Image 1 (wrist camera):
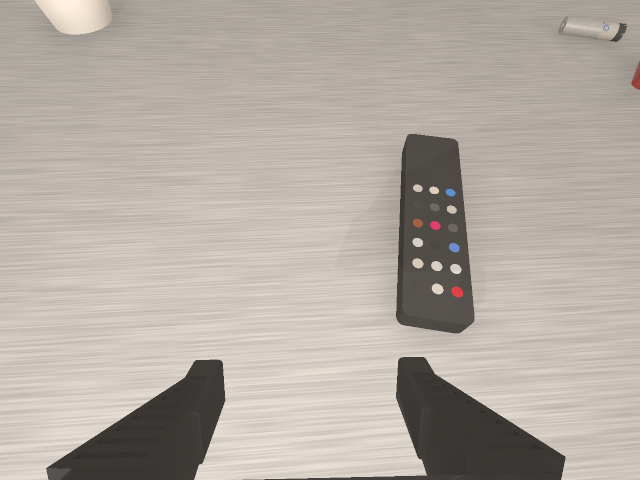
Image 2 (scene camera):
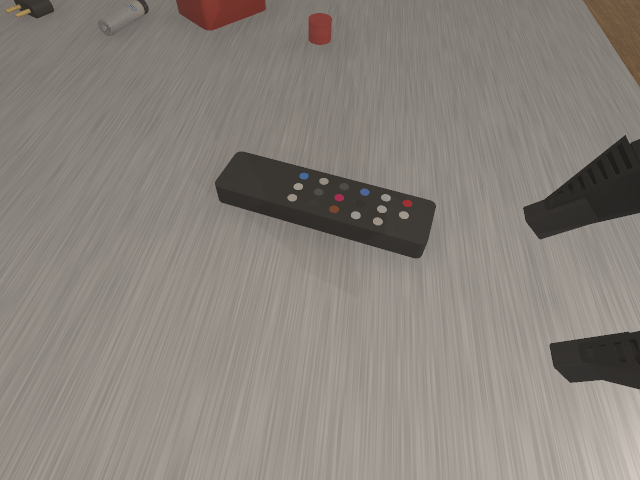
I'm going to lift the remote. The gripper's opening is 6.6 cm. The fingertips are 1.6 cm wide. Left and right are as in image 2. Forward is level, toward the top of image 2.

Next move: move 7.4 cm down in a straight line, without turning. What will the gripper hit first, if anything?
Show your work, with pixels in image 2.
Path of the gripper's tip: (543, 284) to (487, 345)
Height above the table: 6.8 cm to -0.6 cm
After 6.3 cm, a finger hits the table at (509, 402).
Answer: The table
